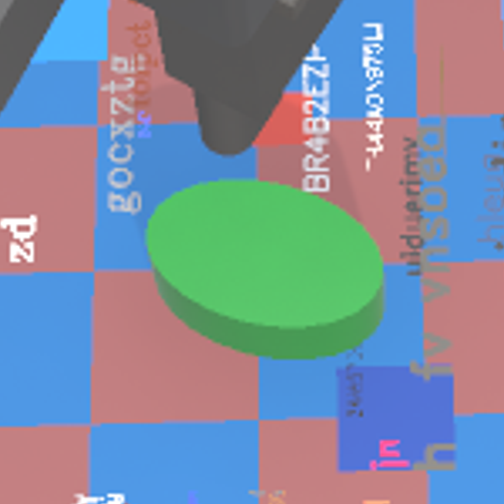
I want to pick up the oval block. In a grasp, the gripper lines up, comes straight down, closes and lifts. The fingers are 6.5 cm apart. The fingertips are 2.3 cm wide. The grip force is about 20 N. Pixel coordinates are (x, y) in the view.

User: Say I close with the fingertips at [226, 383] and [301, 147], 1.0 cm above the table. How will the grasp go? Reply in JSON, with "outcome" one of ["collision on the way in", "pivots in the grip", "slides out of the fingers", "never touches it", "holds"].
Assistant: {"outcome": "holds"}
